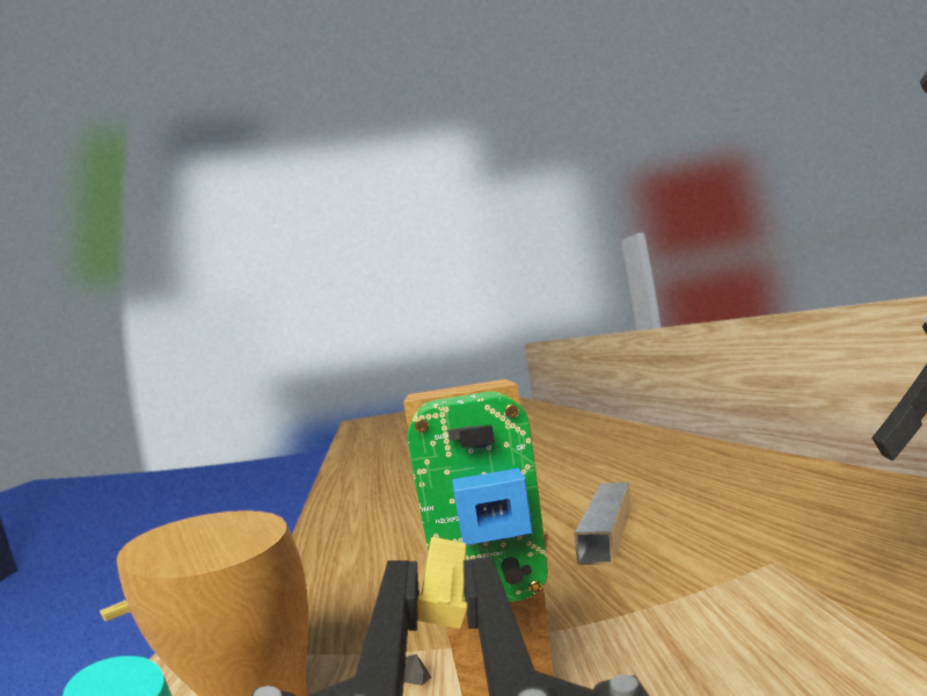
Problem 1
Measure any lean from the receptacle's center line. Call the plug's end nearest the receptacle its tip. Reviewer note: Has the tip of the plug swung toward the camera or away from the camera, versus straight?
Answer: The tip has swung 12° toward the camera.

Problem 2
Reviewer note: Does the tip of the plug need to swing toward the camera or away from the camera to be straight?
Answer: The tip needs to swing 12° away from the camera.

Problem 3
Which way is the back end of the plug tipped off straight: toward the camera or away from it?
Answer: The back end is tipped away from the camera.

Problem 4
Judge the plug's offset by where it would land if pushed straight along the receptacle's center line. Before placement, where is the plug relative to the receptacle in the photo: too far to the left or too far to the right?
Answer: It's too far to the left.

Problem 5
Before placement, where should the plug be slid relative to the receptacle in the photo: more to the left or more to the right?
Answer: It should be slid more to the right.

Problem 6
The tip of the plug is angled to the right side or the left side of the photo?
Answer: It is angled to the right side.

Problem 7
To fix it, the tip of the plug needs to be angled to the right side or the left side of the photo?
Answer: It needs to be angled to the left side.

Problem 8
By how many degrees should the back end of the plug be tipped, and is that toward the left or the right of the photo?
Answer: 7°, toward the right.

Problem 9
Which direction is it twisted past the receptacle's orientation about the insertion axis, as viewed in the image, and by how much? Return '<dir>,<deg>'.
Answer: clockwise,21

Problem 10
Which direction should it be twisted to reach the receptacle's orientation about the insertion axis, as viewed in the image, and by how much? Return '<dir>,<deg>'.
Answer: counterclockwise,21

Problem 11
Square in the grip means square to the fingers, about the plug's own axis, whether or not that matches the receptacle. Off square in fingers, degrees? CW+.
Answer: +12°

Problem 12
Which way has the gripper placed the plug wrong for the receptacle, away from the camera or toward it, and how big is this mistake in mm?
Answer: Away from the camera, 6 mm.

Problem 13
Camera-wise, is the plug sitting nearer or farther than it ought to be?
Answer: farther
